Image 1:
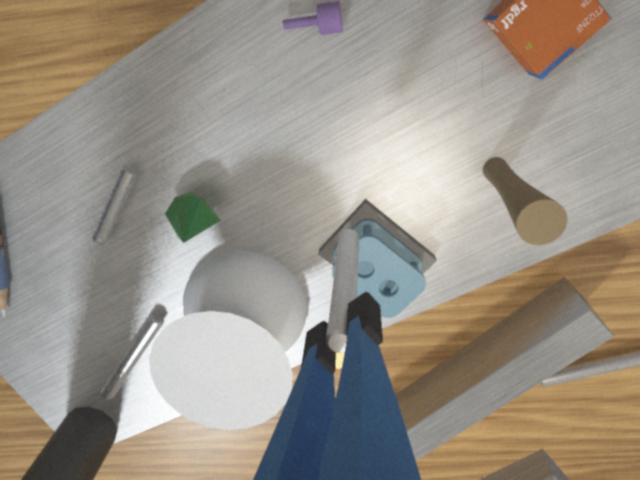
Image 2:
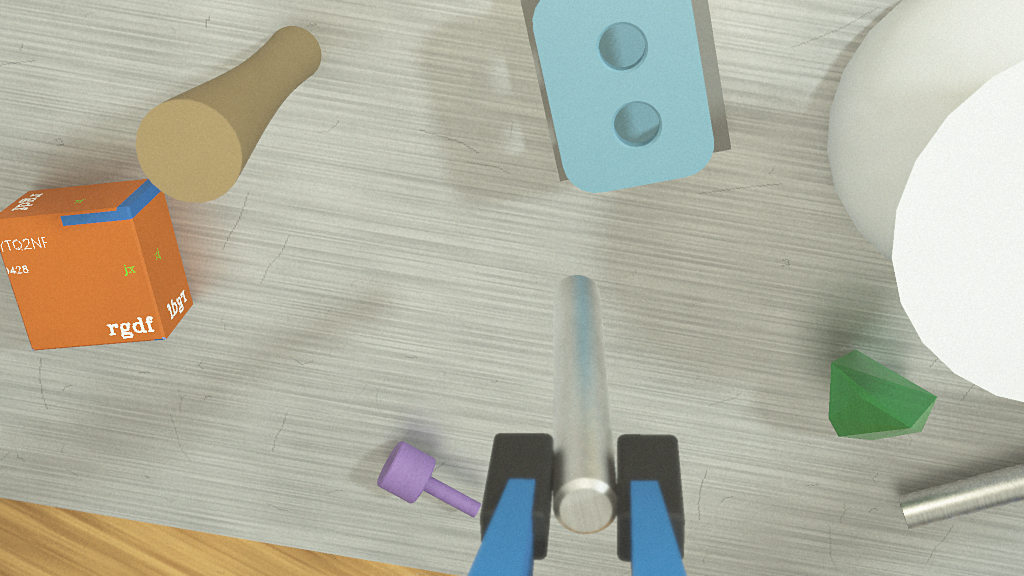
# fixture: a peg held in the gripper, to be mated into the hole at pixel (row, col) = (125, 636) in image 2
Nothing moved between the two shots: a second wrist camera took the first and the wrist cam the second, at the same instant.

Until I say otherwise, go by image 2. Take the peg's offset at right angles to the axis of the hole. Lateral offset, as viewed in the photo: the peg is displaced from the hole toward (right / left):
Left

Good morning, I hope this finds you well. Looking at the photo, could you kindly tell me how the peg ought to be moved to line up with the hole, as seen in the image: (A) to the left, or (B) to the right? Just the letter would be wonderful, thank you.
B

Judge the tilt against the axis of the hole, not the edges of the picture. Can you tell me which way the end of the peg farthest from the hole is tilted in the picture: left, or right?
Right

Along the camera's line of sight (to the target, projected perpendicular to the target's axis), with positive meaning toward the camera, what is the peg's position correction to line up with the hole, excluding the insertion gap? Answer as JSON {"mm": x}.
{"mm": 29.1}

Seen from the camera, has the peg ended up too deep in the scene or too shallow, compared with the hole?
Too deep

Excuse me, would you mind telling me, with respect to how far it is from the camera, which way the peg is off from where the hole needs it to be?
Too far from the camera
